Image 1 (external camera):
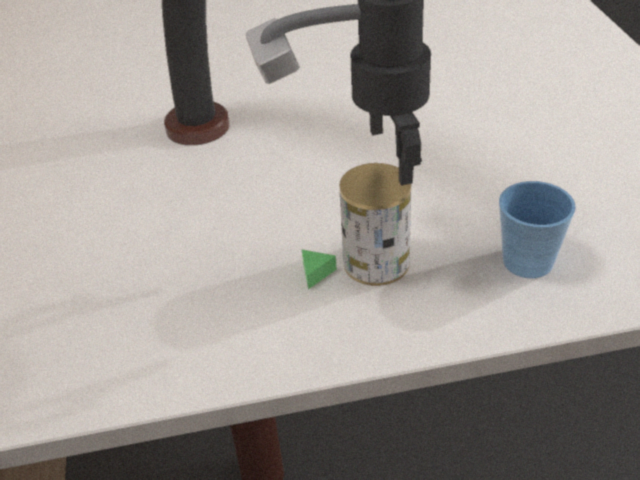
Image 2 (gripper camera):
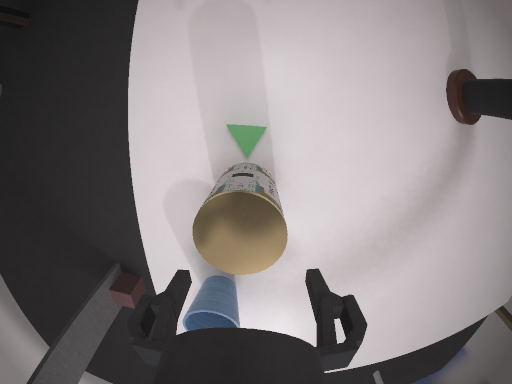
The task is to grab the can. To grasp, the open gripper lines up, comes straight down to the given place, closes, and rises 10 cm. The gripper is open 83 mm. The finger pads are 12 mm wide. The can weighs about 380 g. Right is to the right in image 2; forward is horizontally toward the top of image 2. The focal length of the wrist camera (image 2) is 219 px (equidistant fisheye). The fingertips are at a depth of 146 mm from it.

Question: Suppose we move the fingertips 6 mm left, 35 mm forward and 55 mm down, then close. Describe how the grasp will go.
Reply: It's held firmly, and lifts cleanly.
